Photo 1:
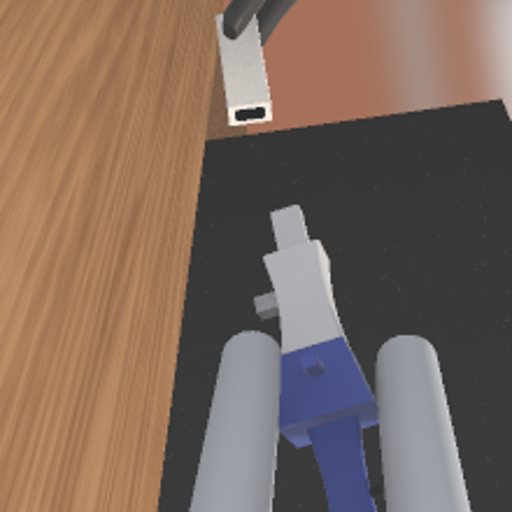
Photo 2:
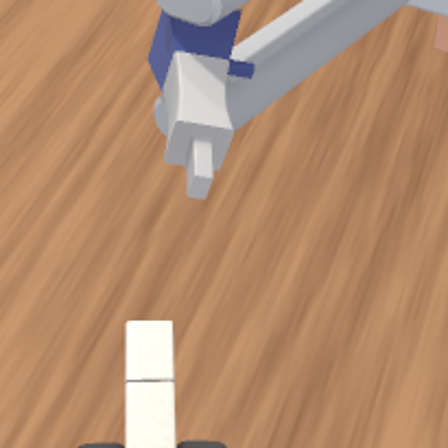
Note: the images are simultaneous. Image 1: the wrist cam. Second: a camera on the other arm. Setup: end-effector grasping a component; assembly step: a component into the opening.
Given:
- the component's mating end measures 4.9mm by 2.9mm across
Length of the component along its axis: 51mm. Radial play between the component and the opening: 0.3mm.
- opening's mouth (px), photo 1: (250, 114)
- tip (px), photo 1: (286, 211)
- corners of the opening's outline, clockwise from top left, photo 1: (235, 110), (264, 106), (265, 117), (236, 121)
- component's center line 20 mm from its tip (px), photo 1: (312, 328)
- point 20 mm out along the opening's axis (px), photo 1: (264, 206)
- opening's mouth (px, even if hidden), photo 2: (149, 340)
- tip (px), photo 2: (200, 187)
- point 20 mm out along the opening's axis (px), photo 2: (148, 232)
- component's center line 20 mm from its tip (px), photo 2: (196, 94)
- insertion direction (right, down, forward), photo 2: [0.04, 0.71, -0.70]
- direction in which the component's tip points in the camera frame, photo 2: [0.03, 0.74, -0.67]
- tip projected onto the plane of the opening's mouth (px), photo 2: (207, 324)
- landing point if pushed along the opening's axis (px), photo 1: (265, 87)
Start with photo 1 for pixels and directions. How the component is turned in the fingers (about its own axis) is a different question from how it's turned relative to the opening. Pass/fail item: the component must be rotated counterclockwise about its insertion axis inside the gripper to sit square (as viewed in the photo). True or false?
False
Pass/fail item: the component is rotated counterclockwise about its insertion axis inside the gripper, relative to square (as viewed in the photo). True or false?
True
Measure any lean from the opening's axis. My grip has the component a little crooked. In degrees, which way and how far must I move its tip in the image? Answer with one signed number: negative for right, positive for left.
-3°
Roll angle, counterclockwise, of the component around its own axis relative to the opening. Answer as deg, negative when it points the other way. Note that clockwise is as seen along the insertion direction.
13
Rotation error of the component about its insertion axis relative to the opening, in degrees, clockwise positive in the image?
-13
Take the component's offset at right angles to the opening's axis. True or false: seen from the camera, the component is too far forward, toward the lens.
True
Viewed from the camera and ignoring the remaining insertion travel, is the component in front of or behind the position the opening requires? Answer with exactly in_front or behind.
in_front
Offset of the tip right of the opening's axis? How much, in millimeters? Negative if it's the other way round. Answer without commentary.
3.5
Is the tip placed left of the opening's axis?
no
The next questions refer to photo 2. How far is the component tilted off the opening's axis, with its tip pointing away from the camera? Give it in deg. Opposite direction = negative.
3
